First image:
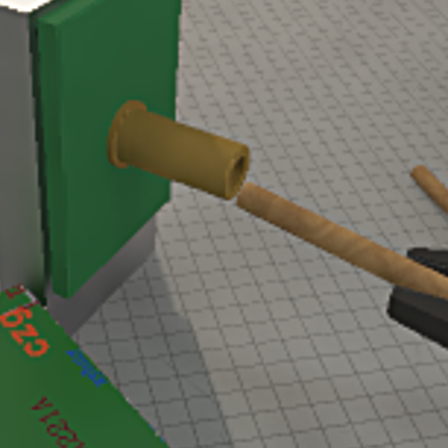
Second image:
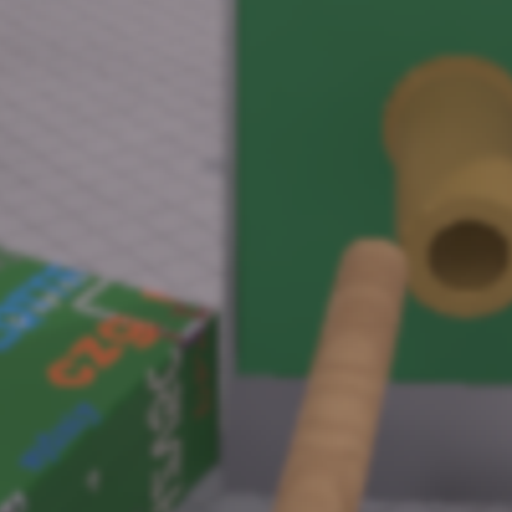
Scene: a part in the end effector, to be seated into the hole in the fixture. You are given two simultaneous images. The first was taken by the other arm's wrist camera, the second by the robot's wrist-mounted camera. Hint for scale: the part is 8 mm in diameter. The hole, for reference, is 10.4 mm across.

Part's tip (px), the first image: [243, 194]
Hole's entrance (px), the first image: [238, 173]
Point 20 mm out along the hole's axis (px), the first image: [298, 195]
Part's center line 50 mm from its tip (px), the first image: [401, 272]
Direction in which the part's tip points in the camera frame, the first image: [-0.80, -0.45, 0.39]
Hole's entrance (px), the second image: [468, 257]
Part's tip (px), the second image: [375, 268]
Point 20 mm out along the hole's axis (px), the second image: [475, 343]
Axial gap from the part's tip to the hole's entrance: 0.75 cm
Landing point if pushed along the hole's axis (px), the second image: [375, 238]
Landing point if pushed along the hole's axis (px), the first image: [220, 185]

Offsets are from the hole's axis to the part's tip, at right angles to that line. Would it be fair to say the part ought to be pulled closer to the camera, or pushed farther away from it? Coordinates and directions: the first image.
pushed

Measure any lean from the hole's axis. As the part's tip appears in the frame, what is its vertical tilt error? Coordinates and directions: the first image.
Tip tilted up

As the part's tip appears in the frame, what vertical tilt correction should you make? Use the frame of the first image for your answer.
Tip tilted down

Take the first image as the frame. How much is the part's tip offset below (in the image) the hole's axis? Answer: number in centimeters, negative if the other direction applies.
0.51

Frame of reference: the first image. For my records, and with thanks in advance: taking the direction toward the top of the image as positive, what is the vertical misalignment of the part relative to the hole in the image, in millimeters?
-5.1 mm

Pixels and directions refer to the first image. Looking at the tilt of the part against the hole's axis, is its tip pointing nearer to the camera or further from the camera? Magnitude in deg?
Further, 4°
